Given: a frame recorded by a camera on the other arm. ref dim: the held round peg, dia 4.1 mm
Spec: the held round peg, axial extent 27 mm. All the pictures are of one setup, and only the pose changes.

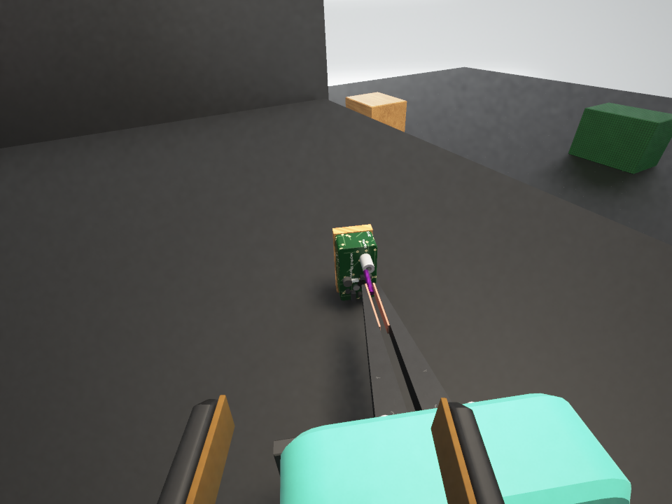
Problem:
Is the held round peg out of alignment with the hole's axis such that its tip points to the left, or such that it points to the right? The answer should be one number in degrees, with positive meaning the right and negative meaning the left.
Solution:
2
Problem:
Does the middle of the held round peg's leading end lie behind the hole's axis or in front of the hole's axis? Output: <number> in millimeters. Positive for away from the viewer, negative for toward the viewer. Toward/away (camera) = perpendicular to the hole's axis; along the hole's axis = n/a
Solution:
-1.0
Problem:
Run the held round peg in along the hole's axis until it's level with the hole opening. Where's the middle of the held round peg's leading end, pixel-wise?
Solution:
[365, 269]

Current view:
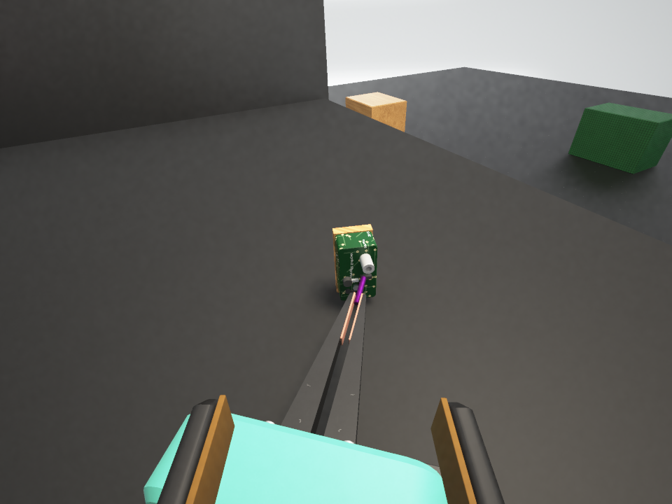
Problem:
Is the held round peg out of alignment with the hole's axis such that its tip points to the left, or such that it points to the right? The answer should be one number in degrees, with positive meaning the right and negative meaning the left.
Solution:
21
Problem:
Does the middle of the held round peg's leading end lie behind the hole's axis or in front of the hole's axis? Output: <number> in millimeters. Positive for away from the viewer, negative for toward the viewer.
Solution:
3.4
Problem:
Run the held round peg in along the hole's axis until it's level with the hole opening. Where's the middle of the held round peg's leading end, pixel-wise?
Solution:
[362, 274]

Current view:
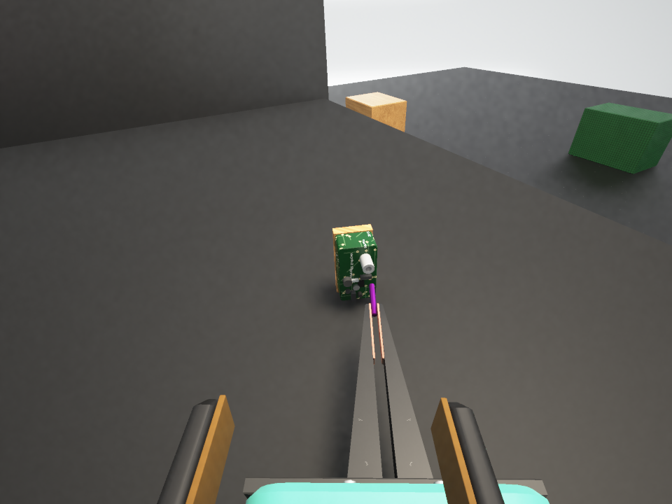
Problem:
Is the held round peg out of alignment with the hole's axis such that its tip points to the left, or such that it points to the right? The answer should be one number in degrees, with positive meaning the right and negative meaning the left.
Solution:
9
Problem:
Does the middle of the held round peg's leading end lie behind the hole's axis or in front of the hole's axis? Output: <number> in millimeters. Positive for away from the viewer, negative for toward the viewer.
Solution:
1.0
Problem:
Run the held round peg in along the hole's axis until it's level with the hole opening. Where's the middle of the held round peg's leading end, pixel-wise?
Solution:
[367, 270]

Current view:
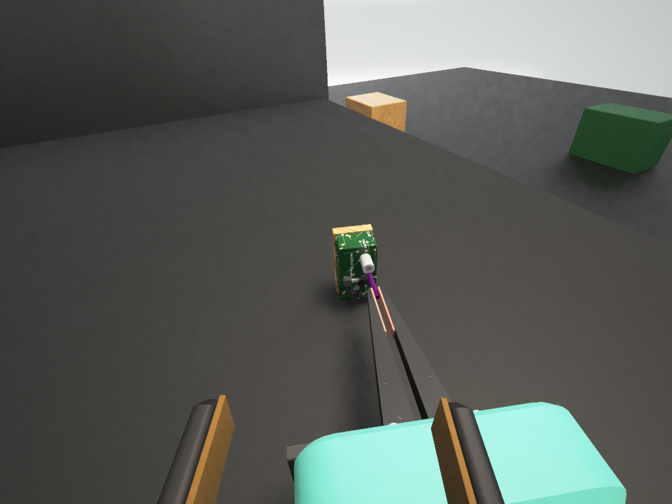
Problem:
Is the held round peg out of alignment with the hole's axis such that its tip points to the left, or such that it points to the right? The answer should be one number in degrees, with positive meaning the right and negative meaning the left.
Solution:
-1
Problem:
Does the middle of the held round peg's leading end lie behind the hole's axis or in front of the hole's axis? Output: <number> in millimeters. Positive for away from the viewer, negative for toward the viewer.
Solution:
4.2
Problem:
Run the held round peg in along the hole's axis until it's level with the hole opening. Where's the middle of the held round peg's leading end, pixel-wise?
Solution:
[368, 273]

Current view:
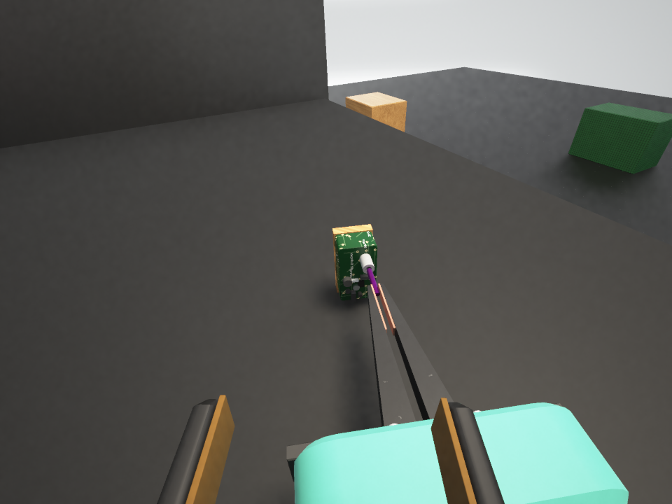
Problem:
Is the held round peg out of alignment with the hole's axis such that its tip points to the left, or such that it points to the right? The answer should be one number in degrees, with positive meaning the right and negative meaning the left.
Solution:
0
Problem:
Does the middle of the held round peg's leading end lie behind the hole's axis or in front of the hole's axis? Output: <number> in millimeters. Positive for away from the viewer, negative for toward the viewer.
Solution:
0.0
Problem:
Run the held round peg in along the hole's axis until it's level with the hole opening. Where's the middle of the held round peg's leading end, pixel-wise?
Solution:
[368, 269]

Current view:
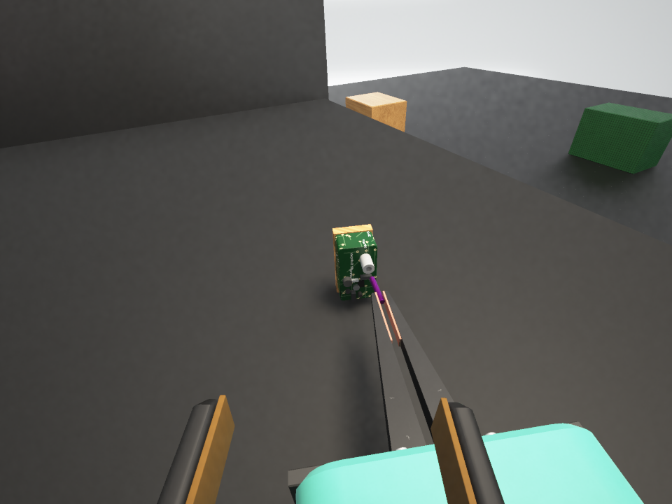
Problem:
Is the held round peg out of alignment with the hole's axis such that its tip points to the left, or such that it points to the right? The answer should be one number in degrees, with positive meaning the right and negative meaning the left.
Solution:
-3
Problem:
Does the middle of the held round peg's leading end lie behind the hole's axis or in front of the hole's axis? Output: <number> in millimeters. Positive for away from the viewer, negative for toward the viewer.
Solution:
0.0
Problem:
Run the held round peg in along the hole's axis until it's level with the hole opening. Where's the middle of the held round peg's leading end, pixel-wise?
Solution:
[368, 269]

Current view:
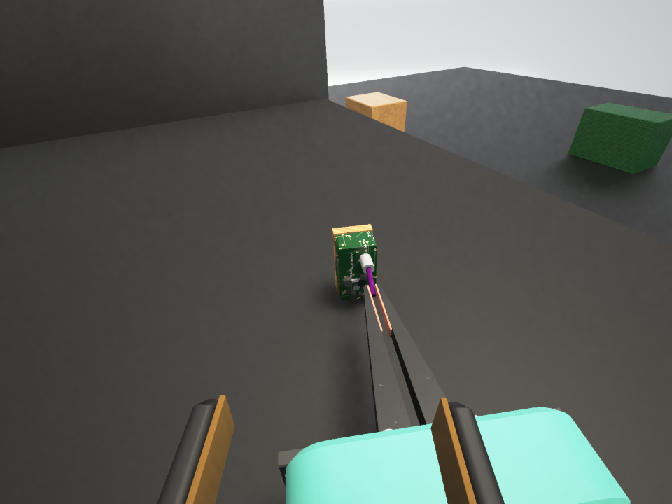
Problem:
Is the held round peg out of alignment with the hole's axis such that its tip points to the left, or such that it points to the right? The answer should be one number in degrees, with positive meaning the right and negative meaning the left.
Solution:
6
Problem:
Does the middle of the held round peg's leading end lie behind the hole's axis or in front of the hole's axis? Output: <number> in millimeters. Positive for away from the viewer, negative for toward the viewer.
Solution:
-2.9
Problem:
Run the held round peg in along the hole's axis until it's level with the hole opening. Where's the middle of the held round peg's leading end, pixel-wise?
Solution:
[367, 266]

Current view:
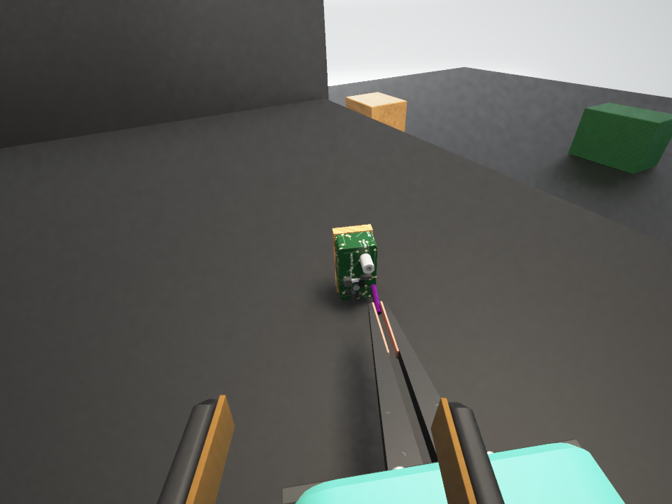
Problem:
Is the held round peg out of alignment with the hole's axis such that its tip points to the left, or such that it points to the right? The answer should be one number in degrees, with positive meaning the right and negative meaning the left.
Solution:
4
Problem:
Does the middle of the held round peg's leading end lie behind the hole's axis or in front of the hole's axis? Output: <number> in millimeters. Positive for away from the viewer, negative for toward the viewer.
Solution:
3.2
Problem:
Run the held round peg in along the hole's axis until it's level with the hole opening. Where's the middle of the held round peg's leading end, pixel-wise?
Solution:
[368, 272]
